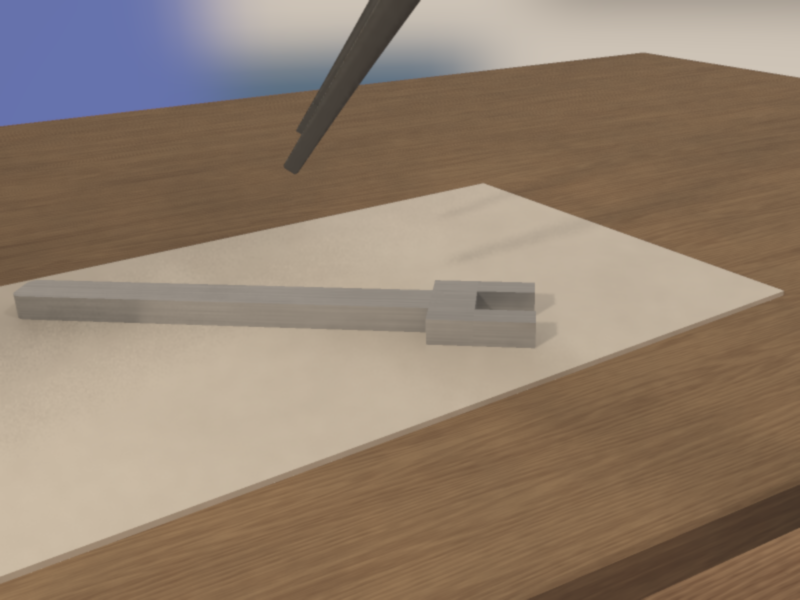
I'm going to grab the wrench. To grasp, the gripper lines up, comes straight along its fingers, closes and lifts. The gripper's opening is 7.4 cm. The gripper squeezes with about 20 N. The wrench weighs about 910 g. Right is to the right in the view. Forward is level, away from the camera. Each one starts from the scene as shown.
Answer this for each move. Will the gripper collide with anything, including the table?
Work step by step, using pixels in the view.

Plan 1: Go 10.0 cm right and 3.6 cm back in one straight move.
Path of the gripper's tip: (296, 150) to (494, 163)
Height above the table: 9.3 cm to 9.3 cm
Nothing is in the way.
Answer: No.

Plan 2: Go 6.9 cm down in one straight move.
Path of the gripper's tip: (296, 150) to (305, 274)
Height above the table: 9.3 cm to 2.4 cm
Nothing is in the way.
Answer: No.
